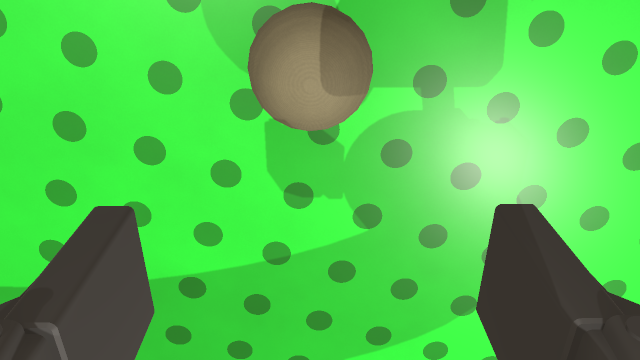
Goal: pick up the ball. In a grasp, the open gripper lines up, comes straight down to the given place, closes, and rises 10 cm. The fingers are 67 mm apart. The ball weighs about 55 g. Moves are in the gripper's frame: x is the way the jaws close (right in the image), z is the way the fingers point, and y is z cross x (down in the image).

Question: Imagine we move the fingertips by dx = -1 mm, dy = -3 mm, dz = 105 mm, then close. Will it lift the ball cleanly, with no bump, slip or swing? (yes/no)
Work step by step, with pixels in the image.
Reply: Open fingertips: (227, 91) and (398, 90)
Their height above the table: 61 mm
Way in: clear.
Between the pads: nothing. They close 5 mm short of it.
Answer: no
